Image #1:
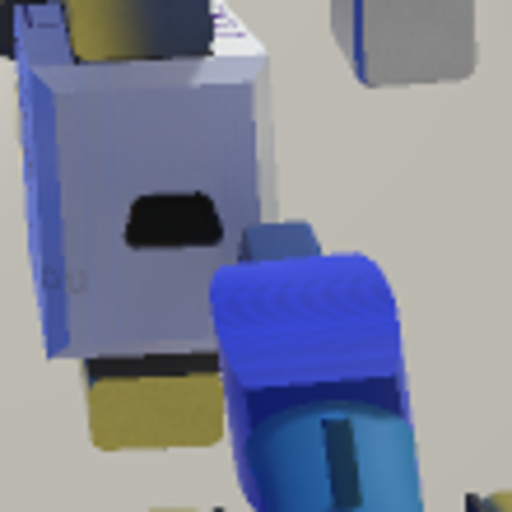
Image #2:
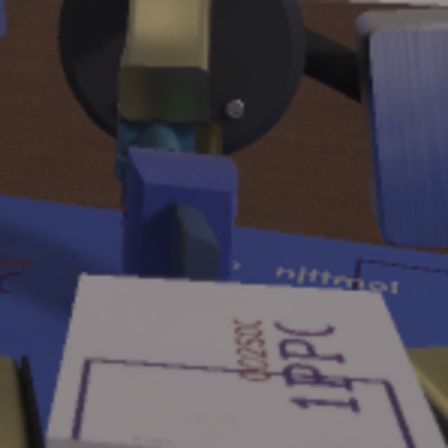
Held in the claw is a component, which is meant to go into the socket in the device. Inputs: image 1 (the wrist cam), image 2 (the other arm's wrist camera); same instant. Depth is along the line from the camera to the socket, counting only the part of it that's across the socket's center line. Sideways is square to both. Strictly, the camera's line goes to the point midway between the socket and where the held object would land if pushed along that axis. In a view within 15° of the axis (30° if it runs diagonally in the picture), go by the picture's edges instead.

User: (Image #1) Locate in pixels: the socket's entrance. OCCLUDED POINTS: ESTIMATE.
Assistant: (173,220)
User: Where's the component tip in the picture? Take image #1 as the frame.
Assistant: (277,240)
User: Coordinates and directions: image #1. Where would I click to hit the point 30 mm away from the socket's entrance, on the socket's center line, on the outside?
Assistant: (216,317)
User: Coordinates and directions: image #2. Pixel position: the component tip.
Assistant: (201,274)
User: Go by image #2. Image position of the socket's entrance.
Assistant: (220,378)
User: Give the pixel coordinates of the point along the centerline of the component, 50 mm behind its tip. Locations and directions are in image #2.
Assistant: (166,186)
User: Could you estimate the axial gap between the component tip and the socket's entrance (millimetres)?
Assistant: 3 mm
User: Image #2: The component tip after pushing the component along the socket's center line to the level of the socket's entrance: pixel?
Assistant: (202,283)
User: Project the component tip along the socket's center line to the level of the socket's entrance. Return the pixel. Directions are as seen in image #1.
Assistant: (272,232)
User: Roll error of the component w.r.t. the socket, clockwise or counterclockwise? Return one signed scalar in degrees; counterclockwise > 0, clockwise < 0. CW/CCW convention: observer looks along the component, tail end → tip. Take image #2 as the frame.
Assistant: 5
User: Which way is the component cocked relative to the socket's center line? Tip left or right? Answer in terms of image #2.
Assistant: Right
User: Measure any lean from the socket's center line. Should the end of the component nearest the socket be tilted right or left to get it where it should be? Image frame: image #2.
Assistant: left
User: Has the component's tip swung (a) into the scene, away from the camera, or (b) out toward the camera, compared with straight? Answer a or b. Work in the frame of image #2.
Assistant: b
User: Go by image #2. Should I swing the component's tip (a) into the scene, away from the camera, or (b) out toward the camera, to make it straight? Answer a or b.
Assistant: a
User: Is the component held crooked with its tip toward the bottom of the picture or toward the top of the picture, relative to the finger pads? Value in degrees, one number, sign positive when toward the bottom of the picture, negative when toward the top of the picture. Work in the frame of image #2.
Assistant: -7
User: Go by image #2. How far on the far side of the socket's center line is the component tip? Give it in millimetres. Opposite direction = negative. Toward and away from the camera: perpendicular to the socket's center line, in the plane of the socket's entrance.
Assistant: -11
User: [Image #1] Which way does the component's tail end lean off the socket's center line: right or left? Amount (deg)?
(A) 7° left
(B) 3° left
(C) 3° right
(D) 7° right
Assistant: A
